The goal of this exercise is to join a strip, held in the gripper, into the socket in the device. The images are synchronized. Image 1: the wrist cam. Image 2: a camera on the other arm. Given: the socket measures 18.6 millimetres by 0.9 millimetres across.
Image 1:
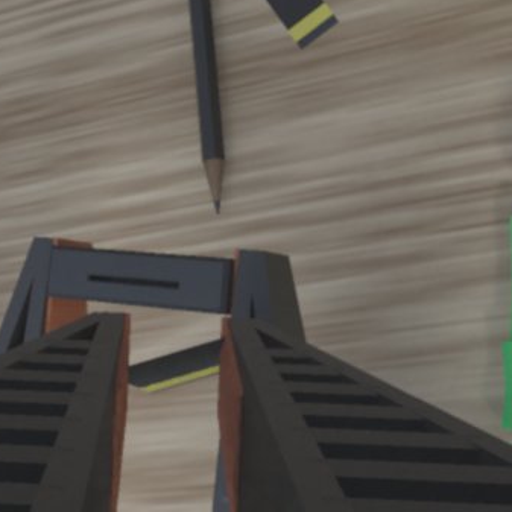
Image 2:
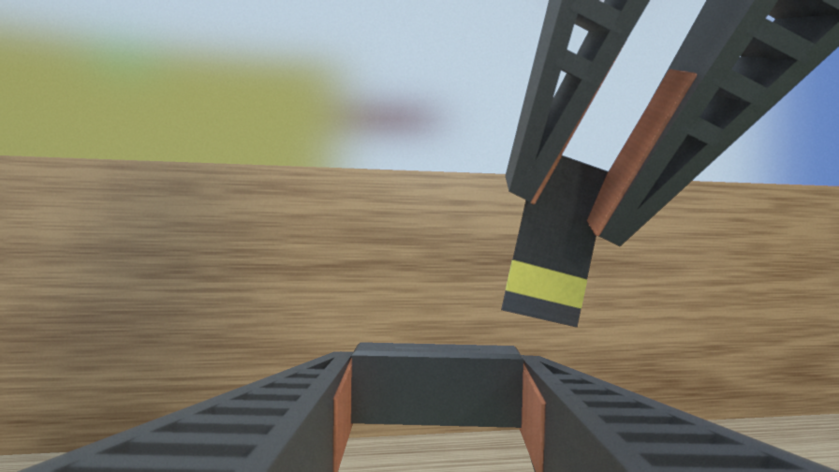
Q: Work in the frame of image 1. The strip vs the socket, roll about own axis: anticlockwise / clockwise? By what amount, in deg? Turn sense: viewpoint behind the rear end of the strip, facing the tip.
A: Anticlockwise, 23°

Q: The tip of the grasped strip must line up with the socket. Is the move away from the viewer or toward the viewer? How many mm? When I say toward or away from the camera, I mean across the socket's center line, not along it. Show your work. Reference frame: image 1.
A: Image 1: tip at (205, 376), socket at (132, 281)
Image 2: tip at (540, 319), socket at (437, 348)
Let g be the gap along the axis, d the offset away from image 1's camera, and s the offset downward in image 1
s ≈ 15.6 mm
In image 1 it looks -14.3 mm out along the axis: 0.45 g + 0.89 d - 0.08 s = -14.3
In image 2 it looks 6.3 mm out along the axis: 0.97 g - 0.01 d - 0.22 s = 6.3
Solving: g = 9.8 mm, d = -19.6 mm
So: Away, 19.6 mm

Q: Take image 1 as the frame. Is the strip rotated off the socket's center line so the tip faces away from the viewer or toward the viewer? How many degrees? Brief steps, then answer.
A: Tip at (205, 376)
30 mm back along its center line: (169, 358)
If it were straight, that would be at (124, 380)
The difference has a component of 41.1 px toward the viewer
At about 6.48 px/mm, that's 41.1 / 6.48 = 6.3 mm
Its rear end leans asin(6.3 / 30) = 12° that way, so its tip points away from the viewer
So: Away, 12°

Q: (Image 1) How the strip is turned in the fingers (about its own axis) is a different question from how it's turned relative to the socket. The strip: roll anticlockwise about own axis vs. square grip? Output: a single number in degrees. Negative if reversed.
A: 17

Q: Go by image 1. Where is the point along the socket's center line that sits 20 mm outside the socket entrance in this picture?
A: (79, 273)

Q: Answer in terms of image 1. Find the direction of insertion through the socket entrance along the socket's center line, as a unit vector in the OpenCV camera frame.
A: [0.43, 0.20, 0.88]

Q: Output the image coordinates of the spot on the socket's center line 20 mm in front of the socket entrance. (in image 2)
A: (439, 259)

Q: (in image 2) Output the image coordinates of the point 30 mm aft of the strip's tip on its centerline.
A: (571, 174)

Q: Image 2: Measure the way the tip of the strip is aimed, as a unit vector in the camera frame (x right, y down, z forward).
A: [-0.23, 0.97, -0.07]

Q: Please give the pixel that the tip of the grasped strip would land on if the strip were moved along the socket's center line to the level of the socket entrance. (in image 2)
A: (538, 367)

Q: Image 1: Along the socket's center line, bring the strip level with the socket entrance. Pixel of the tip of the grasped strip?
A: (226, 375)
